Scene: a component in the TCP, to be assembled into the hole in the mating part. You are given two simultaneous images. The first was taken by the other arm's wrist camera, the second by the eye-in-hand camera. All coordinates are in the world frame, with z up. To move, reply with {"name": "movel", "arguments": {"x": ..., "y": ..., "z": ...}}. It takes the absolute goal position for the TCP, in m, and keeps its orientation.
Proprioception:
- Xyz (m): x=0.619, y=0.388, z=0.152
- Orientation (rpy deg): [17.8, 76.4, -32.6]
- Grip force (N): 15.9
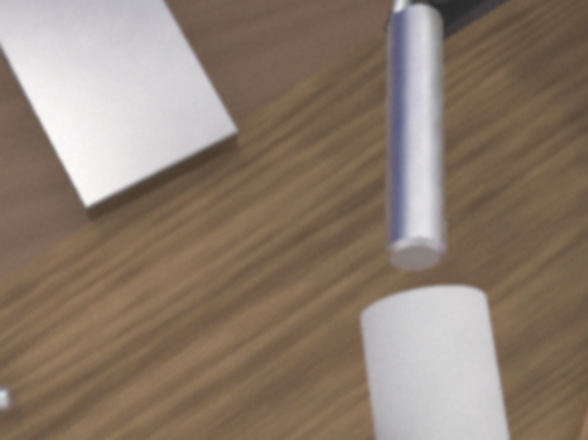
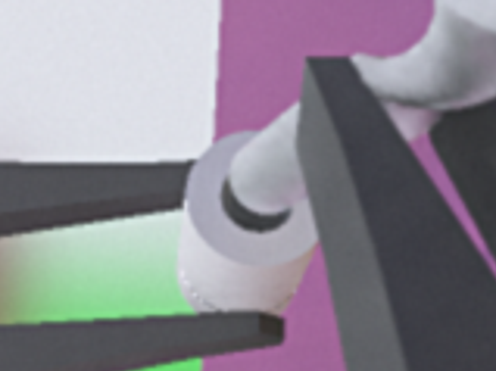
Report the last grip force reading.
15.9 N
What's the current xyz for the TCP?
x=0.619, y=0.388, z=0.152
